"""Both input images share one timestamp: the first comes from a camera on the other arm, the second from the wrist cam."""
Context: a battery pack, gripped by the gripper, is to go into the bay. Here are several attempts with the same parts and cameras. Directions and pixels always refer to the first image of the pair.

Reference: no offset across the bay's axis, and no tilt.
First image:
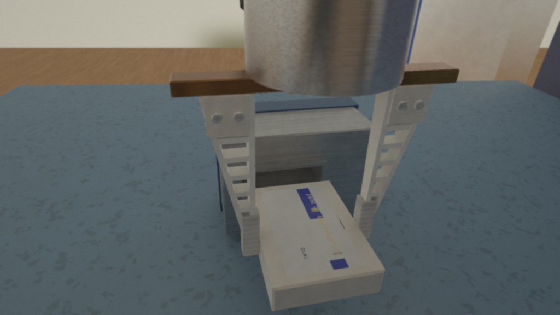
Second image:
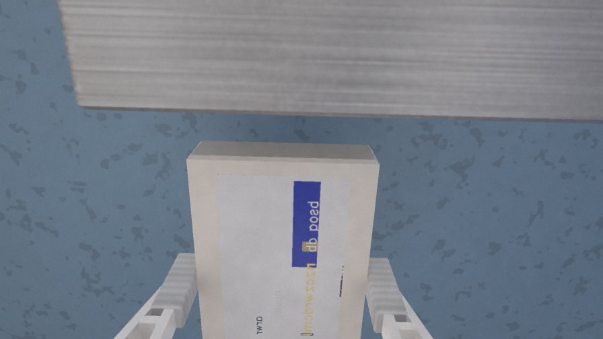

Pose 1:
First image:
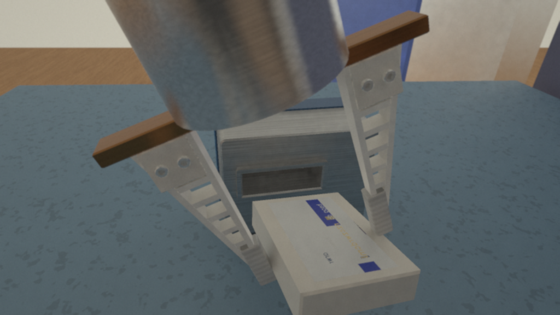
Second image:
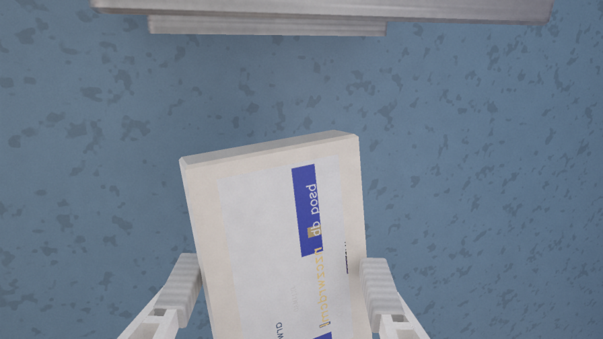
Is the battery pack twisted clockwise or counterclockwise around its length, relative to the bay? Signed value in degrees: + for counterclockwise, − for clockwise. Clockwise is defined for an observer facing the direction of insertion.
-4
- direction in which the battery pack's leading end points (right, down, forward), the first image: [-0.30, -0.34, 0.89]

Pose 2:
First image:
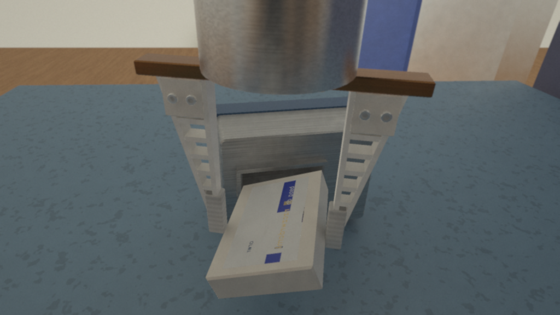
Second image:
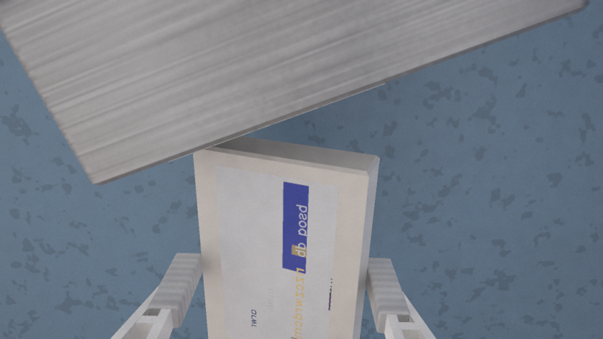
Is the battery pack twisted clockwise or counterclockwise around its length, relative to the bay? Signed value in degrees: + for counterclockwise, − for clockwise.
21
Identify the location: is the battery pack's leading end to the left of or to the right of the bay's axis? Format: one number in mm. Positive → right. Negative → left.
-0.2
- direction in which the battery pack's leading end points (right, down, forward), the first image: [0.16, -0.52, 0.84]

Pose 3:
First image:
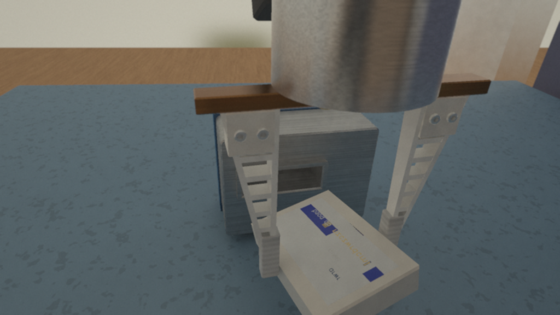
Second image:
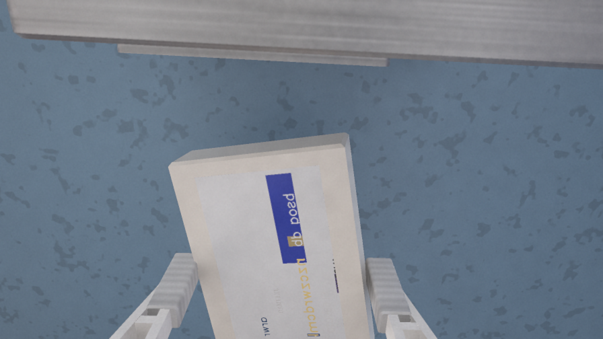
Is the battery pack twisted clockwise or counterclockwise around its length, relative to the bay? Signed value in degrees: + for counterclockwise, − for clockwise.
10
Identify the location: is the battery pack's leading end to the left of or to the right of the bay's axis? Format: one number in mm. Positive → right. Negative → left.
-2.8
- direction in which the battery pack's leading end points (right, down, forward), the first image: [-0.42, -0.38, 0.83]

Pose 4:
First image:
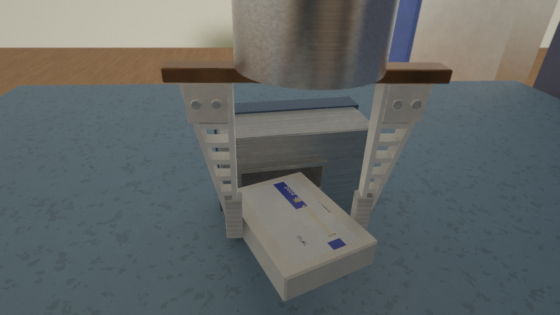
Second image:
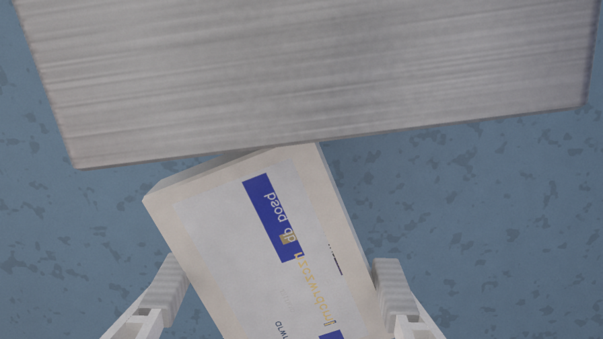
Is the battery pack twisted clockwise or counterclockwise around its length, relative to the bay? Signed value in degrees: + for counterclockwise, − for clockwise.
0
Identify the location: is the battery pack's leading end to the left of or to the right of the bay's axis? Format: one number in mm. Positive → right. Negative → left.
-13.4
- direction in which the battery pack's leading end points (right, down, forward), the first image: [-0.46, -0.43, 0.78]
